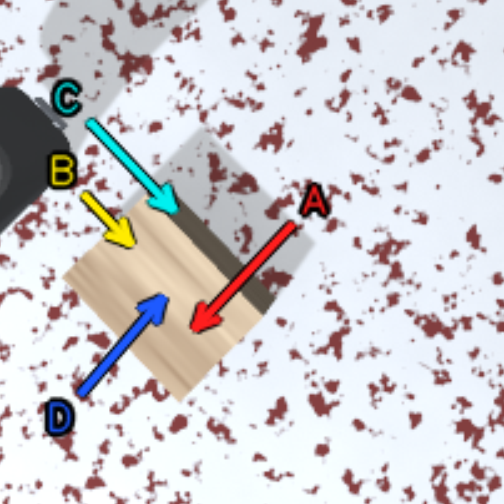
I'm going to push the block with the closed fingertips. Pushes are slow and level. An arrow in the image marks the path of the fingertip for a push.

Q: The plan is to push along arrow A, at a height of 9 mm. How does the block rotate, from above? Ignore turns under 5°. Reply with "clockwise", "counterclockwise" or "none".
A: clockwise
